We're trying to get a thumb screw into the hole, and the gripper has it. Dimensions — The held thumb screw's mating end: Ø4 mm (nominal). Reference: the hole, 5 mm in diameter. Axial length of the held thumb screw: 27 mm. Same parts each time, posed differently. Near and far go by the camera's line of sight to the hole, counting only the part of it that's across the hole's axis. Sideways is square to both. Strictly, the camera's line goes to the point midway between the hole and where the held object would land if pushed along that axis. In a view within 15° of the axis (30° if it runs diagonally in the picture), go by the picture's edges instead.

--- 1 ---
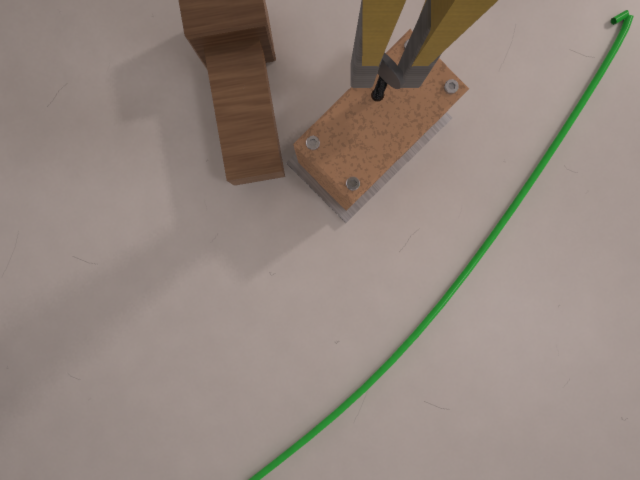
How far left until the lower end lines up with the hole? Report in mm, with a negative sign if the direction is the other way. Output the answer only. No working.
0.0
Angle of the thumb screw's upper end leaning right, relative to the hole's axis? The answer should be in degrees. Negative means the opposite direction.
0
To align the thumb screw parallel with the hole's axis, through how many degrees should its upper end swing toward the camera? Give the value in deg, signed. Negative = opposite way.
0
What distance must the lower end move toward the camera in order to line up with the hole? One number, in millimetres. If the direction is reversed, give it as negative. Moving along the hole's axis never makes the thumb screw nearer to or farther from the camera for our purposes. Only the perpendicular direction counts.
0.0

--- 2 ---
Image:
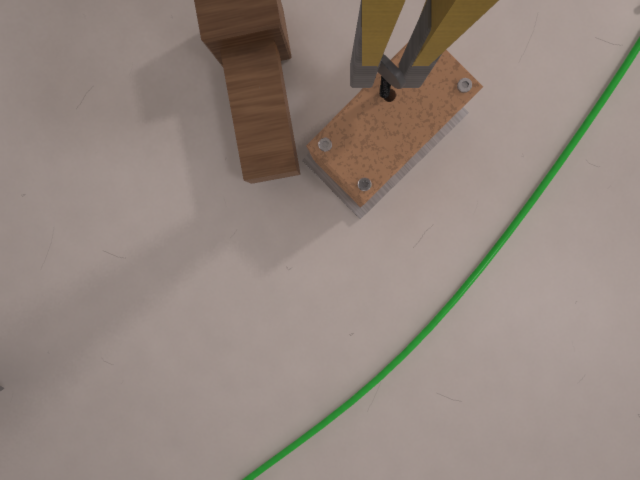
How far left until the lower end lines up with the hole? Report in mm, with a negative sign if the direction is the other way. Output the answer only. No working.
-2.2
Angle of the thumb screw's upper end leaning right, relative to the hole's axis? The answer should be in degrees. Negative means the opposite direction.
-3
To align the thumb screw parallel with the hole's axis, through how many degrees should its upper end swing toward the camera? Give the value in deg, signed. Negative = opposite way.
0

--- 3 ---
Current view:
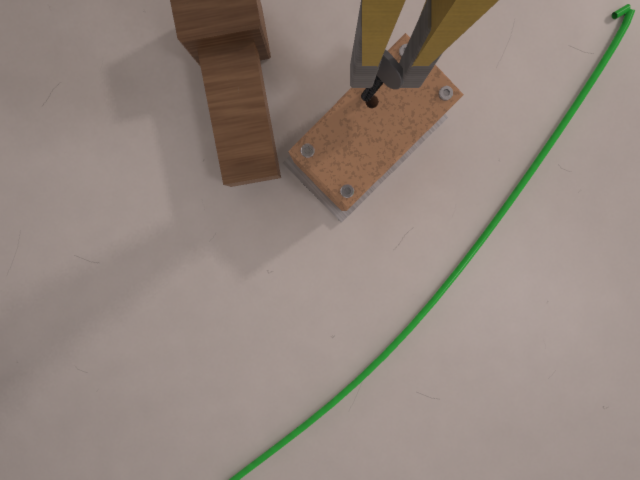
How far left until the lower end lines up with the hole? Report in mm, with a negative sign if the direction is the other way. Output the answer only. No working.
-3.0
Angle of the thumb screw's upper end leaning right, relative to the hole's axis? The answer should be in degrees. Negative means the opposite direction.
+8
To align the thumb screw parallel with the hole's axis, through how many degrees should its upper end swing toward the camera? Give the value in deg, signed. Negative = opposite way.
+11
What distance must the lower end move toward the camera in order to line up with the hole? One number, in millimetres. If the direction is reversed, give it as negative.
+0.5

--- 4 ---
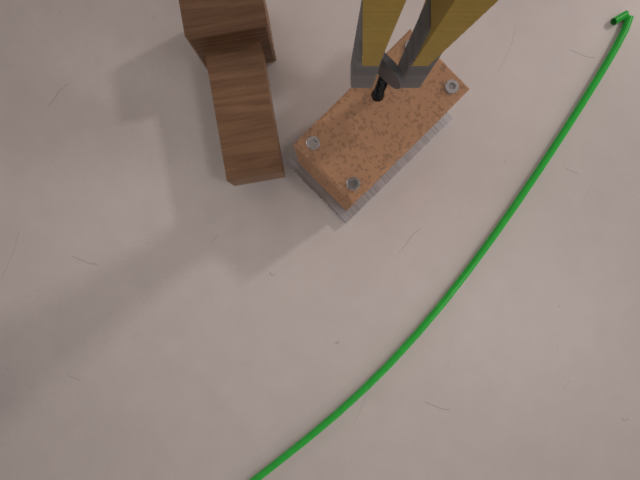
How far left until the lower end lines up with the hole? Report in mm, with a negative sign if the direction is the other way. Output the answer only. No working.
-0.1
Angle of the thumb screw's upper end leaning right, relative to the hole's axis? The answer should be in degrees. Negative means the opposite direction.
0
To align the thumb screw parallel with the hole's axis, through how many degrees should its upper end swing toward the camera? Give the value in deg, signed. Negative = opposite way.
0
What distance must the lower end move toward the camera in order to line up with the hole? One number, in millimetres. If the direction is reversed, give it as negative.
0.0

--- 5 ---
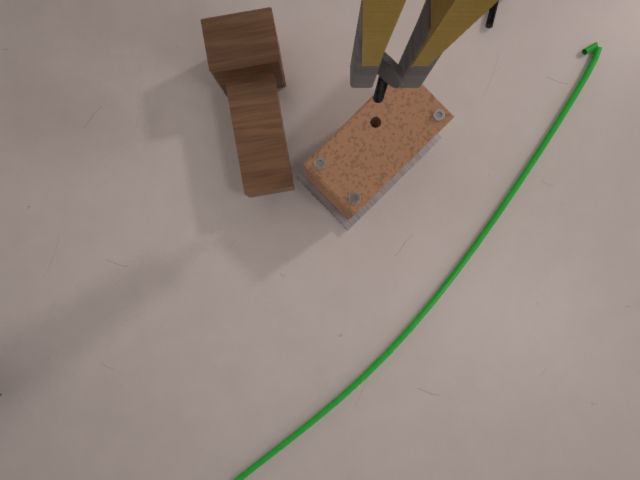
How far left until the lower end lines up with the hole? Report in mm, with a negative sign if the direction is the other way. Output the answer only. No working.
-3.0
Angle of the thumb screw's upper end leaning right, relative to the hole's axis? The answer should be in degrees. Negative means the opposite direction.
-3
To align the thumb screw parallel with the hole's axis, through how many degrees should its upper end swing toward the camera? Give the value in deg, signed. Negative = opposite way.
+4
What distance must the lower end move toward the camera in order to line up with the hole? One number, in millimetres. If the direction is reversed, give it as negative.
+0.3

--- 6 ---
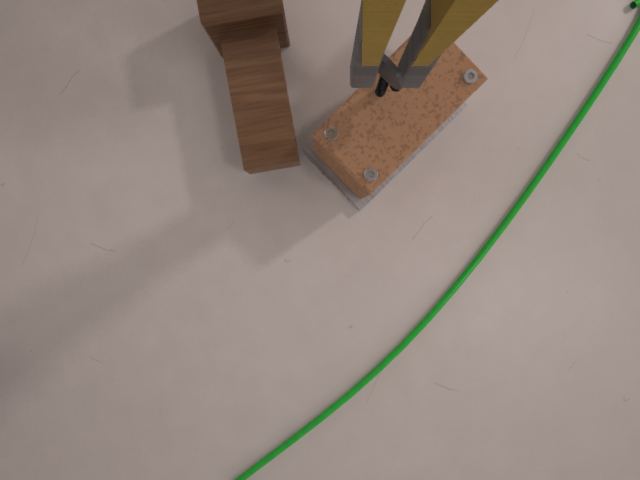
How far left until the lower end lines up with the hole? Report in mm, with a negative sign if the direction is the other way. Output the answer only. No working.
-4.2
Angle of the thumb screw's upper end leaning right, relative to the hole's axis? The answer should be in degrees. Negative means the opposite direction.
-2
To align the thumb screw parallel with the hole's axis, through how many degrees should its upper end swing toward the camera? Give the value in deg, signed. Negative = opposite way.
-1
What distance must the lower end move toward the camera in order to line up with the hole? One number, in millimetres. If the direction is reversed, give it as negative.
-5.3

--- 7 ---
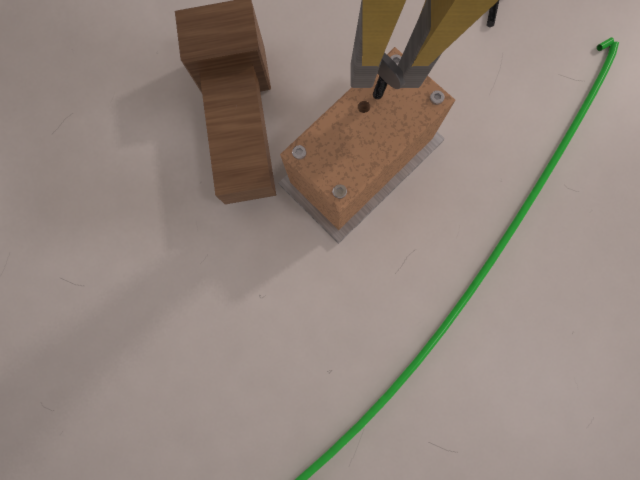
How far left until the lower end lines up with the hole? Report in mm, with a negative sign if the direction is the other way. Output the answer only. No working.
+4.5
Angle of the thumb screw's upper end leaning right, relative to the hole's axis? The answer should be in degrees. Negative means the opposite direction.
+4
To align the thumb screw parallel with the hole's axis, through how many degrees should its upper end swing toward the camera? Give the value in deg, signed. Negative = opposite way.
-9
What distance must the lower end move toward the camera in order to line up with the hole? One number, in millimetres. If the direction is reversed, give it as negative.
+4.6
